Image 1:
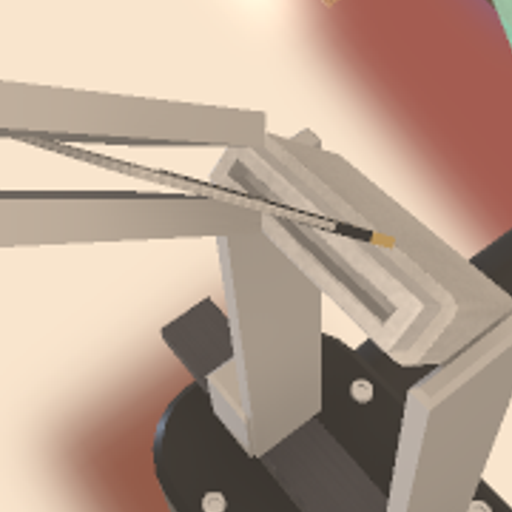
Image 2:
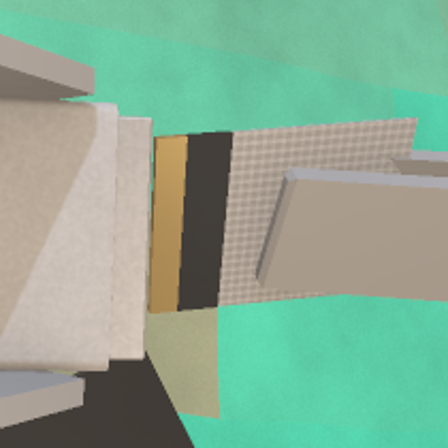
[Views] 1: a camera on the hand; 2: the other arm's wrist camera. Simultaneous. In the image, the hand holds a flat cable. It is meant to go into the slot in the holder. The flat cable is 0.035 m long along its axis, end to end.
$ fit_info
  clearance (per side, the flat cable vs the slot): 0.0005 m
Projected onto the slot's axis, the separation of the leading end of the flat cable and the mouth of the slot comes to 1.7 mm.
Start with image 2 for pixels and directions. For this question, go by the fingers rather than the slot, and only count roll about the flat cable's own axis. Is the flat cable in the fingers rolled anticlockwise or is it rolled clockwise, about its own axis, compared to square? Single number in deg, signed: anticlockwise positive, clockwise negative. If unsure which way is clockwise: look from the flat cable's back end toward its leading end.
-10

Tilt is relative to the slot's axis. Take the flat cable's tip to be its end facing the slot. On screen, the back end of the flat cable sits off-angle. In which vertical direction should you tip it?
Down

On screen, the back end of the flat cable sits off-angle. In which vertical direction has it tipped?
Up

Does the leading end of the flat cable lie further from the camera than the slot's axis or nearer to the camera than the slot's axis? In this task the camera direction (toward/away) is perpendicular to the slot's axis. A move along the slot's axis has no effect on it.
further

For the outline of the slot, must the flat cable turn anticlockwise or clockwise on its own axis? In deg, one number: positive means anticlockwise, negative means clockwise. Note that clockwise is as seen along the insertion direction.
-23

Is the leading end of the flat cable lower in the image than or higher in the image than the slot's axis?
higher
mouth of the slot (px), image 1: (302, 234)
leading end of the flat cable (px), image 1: (296, 214)
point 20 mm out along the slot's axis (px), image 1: (189, 216)
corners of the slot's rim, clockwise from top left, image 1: (235, 158), (394, 307), (381, 323), (225, 173)
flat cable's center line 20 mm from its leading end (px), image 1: (166, 178)
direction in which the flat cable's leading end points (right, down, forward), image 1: [0.71, 0.20, 0.67]
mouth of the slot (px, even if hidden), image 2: (142, 238)
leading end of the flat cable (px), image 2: (151, 230)
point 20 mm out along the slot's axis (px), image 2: (288, 243)
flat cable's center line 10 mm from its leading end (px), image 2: (223, 223)
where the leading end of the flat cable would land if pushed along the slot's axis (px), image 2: (139, 229)
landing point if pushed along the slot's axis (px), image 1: (304, 215)
